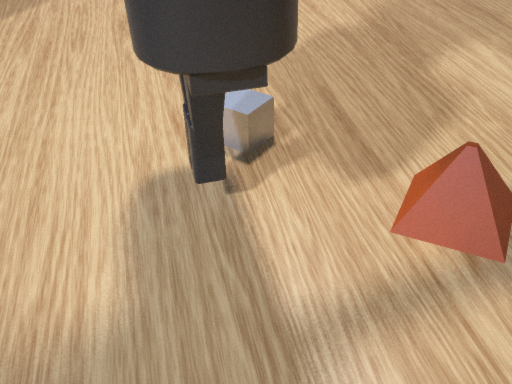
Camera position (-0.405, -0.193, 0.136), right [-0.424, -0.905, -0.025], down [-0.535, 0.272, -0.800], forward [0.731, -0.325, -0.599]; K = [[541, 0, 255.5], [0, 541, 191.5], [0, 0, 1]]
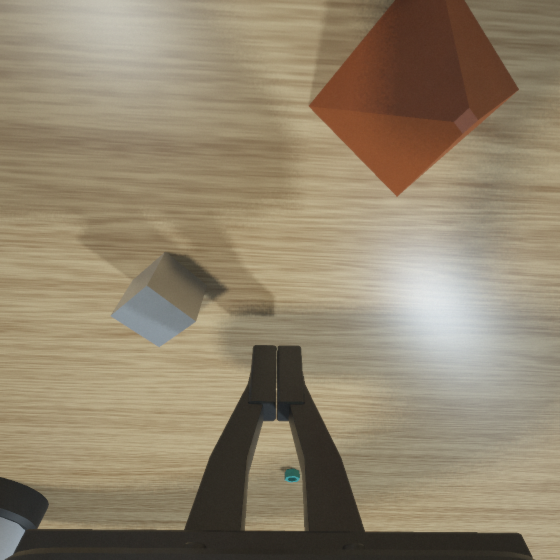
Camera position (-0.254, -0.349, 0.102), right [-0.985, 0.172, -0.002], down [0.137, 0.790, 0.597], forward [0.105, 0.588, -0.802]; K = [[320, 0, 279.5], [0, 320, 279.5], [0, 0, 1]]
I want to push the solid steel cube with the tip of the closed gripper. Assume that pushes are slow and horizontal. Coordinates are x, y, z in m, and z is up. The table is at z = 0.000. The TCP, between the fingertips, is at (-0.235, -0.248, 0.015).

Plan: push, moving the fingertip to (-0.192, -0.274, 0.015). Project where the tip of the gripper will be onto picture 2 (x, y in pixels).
(150, 322)

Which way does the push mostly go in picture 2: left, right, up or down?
left

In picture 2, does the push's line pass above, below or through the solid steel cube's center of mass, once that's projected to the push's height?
Below it

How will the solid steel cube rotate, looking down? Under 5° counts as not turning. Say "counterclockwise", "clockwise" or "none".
clockwise

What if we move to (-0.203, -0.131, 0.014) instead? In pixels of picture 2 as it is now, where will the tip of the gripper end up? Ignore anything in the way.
(259, 479)

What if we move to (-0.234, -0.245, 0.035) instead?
(274, 403)
